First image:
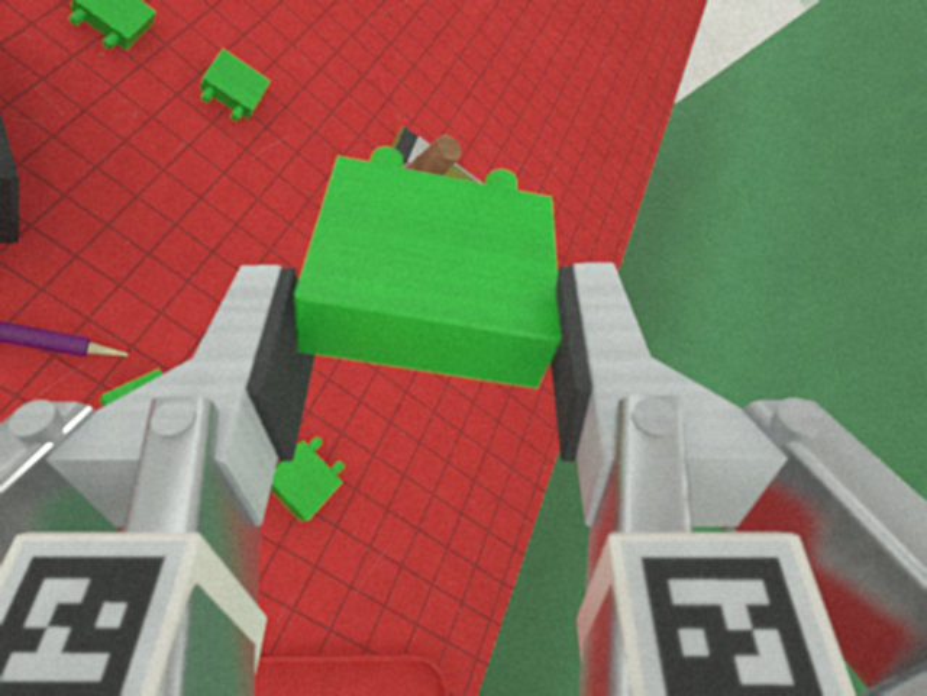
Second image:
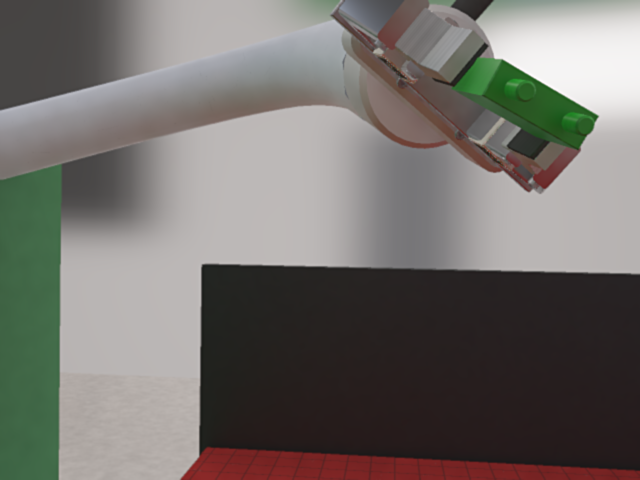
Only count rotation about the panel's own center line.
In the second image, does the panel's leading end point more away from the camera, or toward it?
toward

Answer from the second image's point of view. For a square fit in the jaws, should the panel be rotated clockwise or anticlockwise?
clockwise

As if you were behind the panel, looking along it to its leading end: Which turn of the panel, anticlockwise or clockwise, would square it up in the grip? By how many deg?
anticlockwise, 11.8°

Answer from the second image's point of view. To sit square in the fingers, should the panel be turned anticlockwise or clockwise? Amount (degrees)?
clockwise, 11.8°
